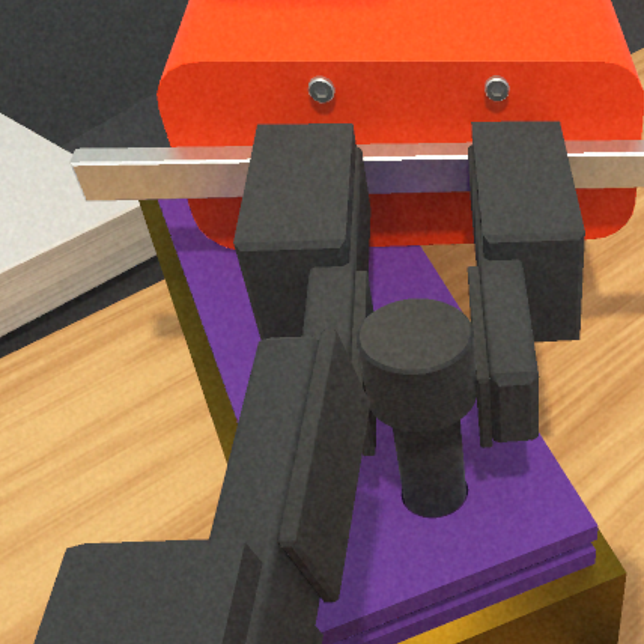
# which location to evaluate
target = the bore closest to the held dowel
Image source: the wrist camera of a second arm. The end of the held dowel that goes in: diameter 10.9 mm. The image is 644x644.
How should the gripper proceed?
It's lined up and straight, so slide it straight in.
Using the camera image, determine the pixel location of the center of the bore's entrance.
(434, 492)
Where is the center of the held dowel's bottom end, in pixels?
(434, 492)
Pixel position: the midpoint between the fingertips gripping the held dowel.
(424, 420)
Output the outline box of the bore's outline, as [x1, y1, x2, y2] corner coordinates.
[401, 467, 468, 518]
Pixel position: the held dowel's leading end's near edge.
(437, 516)
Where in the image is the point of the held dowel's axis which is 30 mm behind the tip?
(419, 367)
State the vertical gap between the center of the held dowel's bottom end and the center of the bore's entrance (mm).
0.2 mm
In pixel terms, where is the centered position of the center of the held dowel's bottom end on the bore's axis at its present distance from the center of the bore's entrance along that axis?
(434, 491)
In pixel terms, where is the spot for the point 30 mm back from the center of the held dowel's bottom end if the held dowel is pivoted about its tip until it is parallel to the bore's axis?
(419, 367)
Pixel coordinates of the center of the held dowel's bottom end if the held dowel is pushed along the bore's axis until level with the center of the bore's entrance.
(435, 493)
